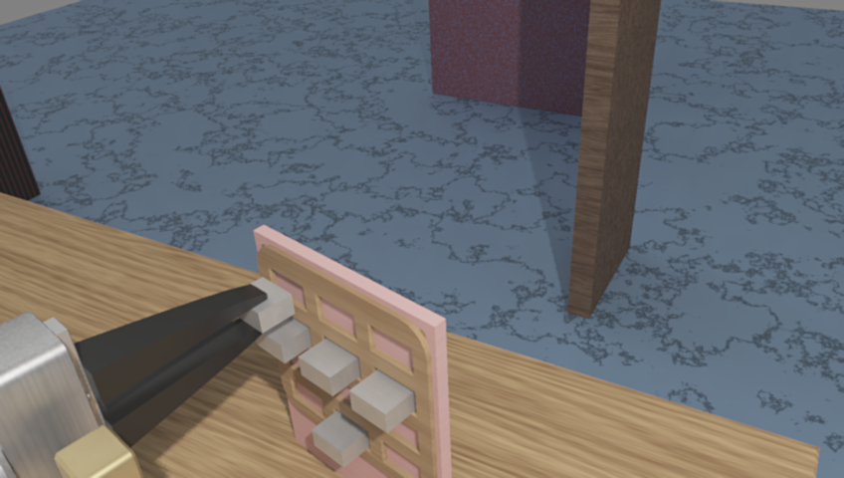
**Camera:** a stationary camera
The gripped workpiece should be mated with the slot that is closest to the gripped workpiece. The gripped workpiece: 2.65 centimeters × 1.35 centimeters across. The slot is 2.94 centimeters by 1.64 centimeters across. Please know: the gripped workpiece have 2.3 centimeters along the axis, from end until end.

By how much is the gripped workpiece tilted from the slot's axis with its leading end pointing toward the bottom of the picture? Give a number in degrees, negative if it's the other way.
0.2
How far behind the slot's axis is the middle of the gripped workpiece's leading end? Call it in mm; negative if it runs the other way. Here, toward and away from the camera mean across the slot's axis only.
0.0
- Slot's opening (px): (287, 289)
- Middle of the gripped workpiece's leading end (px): (278, 294)
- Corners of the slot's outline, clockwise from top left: (269, 269), (301, 287), (305, 310), (274, 291)
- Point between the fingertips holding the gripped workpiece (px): (263, 302)
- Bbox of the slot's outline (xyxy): [269, 269, 305, 310]
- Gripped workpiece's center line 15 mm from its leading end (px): (257, 307)
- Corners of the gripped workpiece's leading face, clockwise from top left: (262, 276), (291, 294), (295, 313), (266, 295)
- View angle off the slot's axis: 63.5°
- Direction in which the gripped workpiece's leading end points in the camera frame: [0.68, -0.43, 0.60]
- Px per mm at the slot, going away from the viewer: 0.8
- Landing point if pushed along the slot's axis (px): (287, 289)
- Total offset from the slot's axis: 0.0 mm
